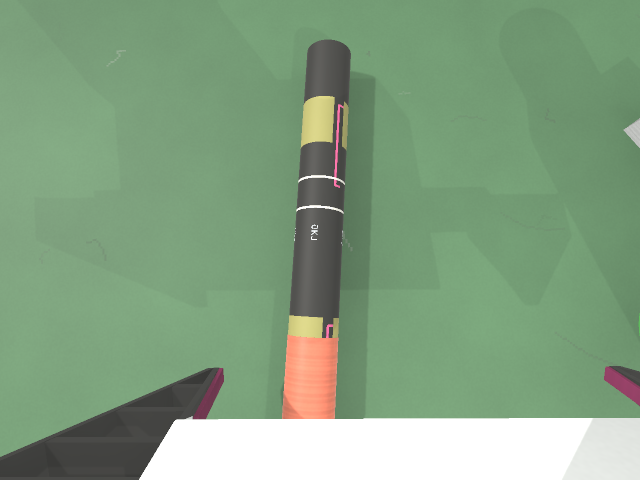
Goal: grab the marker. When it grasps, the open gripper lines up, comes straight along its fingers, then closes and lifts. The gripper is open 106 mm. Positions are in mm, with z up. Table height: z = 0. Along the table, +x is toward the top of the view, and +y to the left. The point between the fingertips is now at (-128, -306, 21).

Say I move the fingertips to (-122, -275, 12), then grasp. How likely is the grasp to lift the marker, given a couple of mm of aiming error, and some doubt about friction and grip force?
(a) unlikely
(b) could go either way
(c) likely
b

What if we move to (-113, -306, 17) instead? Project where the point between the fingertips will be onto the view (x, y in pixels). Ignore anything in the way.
(407, 316)

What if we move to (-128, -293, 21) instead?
(368, 373)

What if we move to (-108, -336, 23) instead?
(519, 299)

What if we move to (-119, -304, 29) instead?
(412, 342)
